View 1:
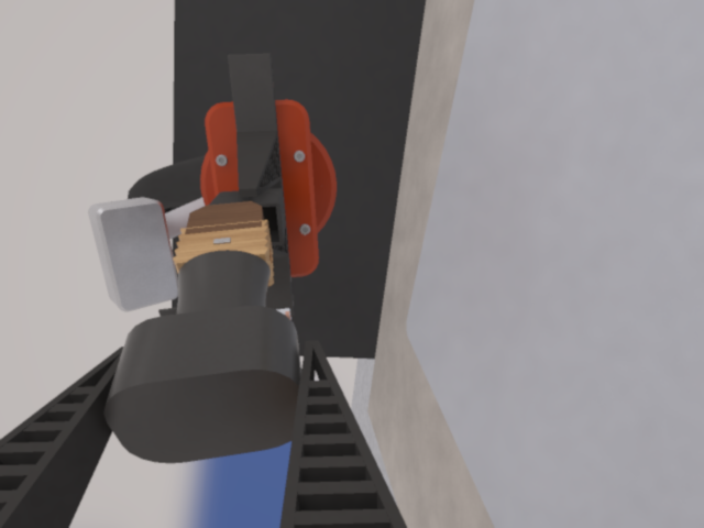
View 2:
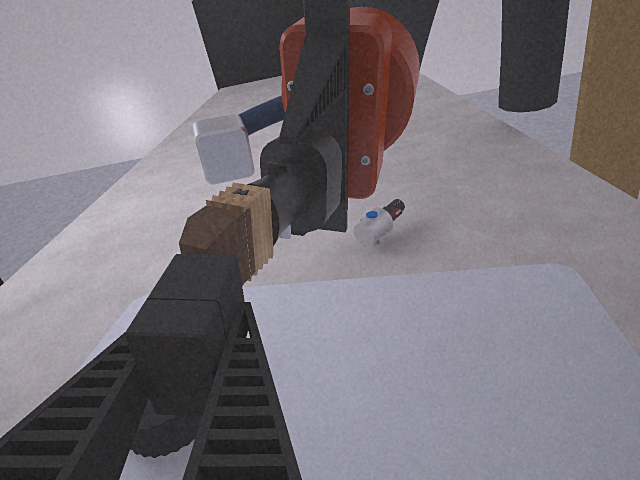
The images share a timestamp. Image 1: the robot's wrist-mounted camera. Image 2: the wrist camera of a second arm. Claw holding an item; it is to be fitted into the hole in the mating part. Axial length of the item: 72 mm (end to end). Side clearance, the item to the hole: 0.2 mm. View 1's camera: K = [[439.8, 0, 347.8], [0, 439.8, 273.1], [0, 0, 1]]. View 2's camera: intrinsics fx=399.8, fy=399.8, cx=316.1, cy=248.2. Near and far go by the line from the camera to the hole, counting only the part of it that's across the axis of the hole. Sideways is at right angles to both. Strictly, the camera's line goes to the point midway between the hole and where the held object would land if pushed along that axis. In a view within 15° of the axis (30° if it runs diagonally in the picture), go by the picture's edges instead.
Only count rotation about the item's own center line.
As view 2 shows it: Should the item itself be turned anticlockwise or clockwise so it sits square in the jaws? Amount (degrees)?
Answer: 1° clockwise
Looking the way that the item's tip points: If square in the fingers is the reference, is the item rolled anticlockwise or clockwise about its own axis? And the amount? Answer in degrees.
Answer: 1° clockwise
